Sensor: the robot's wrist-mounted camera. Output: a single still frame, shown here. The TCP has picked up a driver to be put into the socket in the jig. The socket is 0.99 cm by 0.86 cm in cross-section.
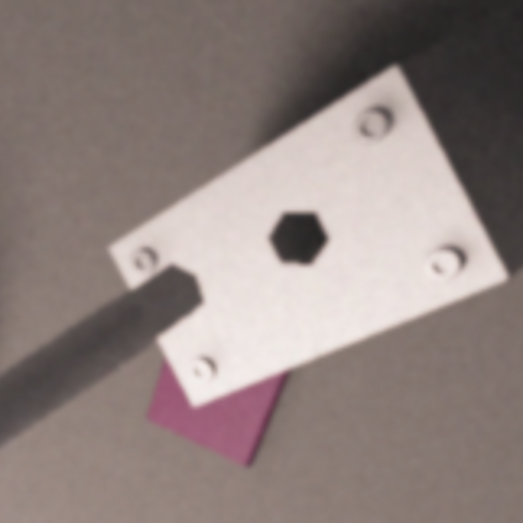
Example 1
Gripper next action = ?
Swing the driver's rear end 3° toward the top of the picture and 13° nearer to the camera, pivoting on its tip. Turn it 19° anticlockwise, as seen from its rear end. Shift the driver 2.3 mm toward the bottom of the picture and 4.4 mm further from the camera. Then push it straight in.
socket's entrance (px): (298,238)
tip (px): (183,288)
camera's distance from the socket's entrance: 21.8 cm
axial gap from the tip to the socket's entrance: 30.4 mm
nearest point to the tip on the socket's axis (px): (167,315)
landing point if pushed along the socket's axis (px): (316,210)
